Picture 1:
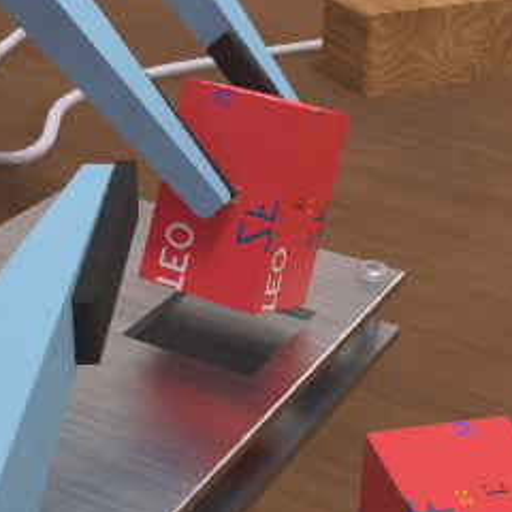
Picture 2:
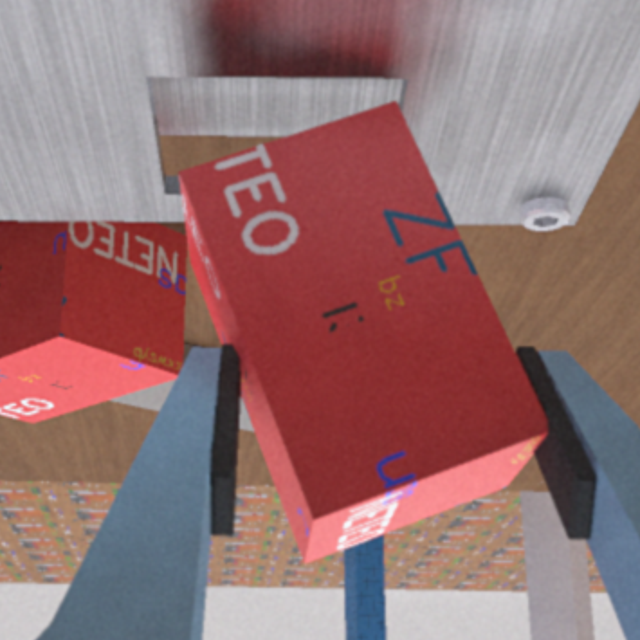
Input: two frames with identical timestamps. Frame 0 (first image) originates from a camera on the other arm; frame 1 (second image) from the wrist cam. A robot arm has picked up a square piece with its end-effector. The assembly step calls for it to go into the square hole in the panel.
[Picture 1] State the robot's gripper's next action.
Swing the square piece's tail end 10.8 deg to the left and 18.1 deg nearer to the camera, pivoting on its tip. Shift the square piece 1 mm nearer to the camera. Then push it straight in.
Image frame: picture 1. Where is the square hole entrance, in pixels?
(221, 323)
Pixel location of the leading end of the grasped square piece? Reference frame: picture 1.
(223, 291)
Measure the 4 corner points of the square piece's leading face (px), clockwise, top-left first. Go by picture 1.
(137, 277), (197, 271), (304, 305), (252, 314)
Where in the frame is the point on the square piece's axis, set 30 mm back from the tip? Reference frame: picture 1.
(258, 143)
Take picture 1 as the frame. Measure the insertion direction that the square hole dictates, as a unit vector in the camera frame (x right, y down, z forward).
[-0.06, 0.95, 0.32]
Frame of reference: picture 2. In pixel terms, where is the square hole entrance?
(276, 142)
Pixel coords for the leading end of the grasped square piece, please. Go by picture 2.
(286, 186)
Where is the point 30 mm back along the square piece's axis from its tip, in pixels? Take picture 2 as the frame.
(384, 420)
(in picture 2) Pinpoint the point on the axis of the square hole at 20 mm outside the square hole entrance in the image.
(275, 297)
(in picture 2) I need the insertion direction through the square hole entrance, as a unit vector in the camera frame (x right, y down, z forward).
[0.01, -0.91, 0.41]
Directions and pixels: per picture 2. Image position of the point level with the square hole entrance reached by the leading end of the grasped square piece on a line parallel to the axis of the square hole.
(286, 139)
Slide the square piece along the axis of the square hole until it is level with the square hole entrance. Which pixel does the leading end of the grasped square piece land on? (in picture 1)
(221, 319)
